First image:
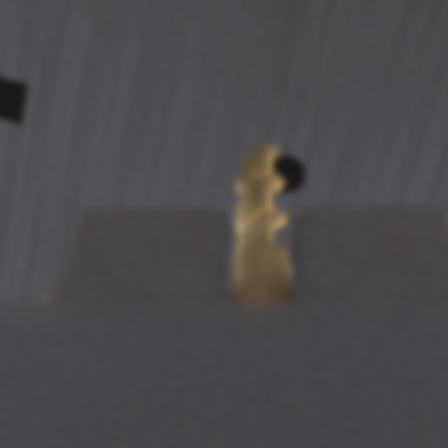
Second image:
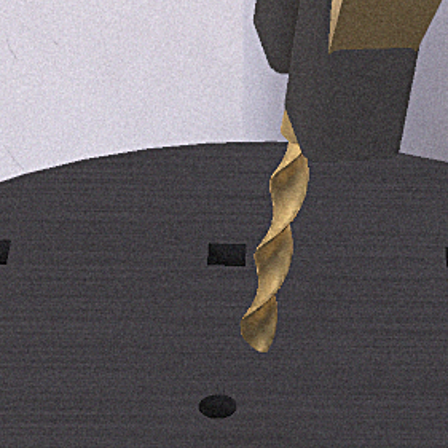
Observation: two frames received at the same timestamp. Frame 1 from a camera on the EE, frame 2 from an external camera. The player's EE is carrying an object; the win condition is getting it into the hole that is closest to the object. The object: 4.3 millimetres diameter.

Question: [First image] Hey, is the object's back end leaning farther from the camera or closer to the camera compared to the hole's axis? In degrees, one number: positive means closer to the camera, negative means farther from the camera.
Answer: 9
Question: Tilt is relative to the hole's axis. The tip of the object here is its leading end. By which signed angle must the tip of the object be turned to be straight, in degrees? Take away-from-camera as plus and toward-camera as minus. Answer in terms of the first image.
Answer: -9°
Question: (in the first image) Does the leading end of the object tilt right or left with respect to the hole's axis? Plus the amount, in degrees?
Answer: 4° left
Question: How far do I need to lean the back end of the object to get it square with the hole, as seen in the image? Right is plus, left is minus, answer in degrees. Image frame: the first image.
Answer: -4°
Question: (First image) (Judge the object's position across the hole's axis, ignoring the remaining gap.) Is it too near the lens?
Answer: Yes
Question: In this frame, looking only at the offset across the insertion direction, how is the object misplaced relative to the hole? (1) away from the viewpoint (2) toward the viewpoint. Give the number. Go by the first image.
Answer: 2
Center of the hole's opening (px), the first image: (284, 174)
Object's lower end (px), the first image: (259, 158)
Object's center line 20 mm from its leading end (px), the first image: (260, 220)
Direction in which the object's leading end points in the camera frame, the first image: [-0.01, -0.42, 0.91]
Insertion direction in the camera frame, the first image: [0.10, -0.54, 0.84]
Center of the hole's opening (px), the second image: (217, 406)
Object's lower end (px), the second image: (254, 341)
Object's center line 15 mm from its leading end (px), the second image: (275, 244)
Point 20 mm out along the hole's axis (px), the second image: (215, 269)
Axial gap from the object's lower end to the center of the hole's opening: 7 mm
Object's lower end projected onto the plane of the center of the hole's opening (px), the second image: (255, 390)
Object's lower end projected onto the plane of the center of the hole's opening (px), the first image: (266, 130)
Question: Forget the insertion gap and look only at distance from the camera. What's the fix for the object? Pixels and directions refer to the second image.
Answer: Move it toward the camera.
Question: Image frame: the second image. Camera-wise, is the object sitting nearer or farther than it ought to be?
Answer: farther
